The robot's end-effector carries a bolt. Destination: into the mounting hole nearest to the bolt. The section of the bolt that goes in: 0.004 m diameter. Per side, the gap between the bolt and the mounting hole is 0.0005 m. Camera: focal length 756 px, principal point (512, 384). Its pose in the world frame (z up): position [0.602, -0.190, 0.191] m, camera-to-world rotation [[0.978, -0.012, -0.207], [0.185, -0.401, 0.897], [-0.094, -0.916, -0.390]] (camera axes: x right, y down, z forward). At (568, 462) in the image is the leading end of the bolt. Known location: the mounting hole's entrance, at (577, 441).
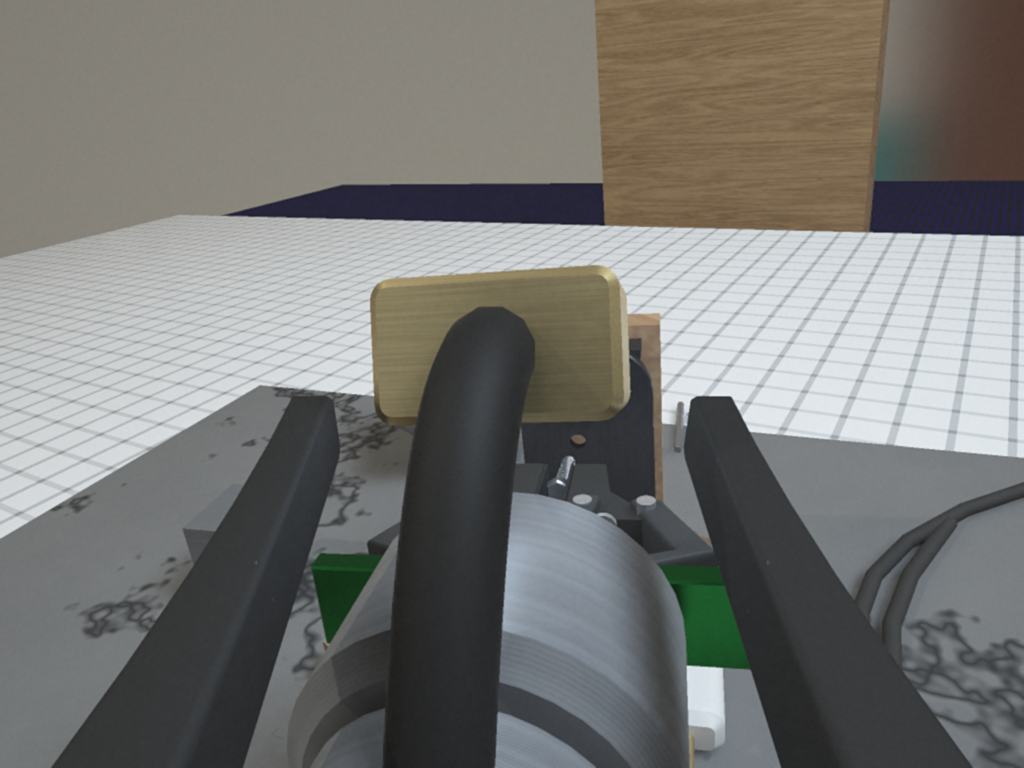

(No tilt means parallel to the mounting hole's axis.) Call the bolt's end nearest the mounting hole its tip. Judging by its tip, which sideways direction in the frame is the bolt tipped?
Right

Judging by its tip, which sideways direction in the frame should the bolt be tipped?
Left

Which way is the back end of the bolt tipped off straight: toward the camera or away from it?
The back end is tipped toward the camera.

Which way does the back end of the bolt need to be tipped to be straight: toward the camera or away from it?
The back end needs to be tipped away from the camera.

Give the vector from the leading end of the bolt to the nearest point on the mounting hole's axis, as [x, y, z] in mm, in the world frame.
[1.3, 0.0, -0.1]

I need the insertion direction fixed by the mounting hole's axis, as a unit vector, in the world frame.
[0.00, 1.00, 0.00]

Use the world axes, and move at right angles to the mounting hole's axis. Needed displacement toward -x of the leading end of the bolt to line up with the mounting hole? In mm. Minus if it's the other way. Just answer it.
-1
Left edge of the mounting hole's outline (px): (570, 439)
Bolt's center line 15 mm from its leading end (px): (562, 481)
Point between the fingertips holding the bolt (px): (561, 487)
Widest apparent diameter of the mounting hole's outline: 16 px
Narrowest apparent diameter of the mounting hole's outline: 14 px
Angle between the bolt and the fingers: 6°
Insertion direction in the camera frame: [0.18, -0.40, 0.90]
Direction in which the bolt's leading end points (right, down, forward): [0.19, -0.27, 0.94]
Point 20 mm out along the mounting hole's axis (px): (570, 474)

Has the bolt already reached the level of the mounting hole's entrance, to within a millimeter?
No
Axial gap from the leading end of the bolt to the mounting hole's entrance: 13 mm
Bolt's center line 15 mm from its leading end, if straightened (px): (562, 488)
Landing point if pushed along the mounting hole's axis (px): (573, 441)
